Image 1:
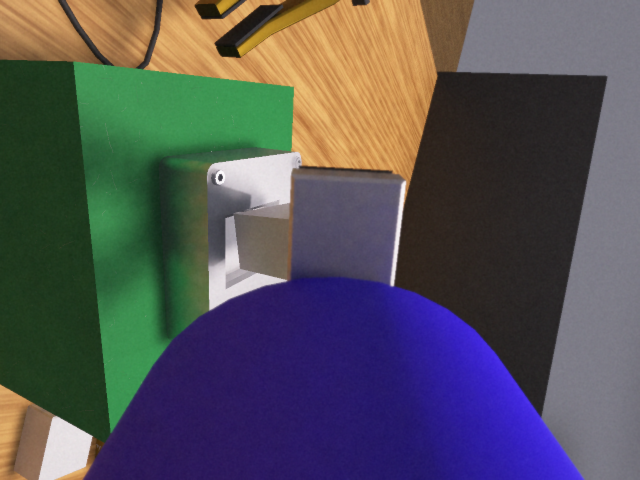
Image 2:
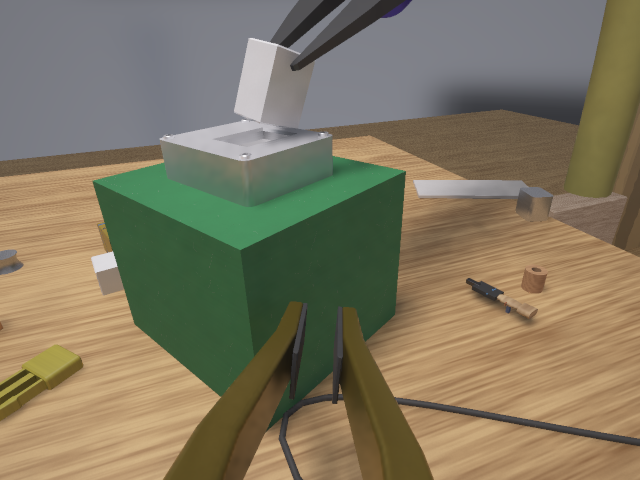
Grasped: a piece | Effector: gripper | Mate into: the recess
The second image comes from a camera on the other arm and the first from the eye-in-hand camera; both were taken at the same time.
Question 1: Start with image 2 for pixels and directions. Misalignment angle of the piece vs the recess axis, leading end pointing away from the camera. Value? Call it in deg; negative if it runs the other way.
-4
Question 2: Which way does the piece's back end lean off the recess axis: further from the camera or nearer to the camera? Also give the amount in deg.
Further, 4°
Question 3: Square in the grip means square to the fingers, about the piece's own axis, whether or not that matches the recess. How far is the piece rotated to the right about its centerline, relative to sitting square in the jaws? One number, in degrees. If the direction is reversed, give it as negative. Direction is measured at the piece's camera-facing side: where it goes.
1
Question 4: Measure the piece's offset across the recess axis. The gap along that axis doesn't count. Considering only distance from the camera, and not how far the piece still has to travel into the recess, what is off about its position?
It is too close to the camera
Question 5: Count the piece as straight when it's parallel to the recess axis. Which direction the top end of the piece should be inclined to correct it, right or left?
It should be inclined to the left.
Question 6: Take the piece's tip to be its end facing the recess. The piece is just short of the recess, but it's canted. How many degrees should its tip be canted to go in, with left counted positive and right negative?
-18°
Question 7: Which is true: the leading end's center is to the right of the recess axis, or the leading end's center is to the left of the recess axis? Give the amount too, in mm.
Right, 7.4 mm
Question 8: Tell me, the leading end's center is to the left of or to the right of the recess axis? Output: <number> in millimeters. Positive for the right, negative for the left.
7.4
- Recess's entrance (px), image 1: (254,241)
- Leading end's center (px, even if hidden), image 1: (265,233)
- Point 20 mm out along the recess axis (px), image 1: (290,250)
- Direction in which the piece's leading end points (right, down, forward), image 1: [-0.72, -0.10, 0.68]
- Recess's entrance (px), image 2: (255,136)
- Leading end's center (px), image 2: (266,121)
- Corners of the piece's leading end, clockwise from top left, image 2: (235,113), (271,120), (295,129), (259,123)
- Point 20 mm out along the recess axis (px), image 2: (252,103)
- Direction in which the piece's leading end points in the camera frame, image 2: [-0.28, 0.90, 0.34]
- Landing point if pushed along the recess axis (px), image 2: (267,136)
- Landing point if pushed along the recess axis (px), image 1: (249,230)
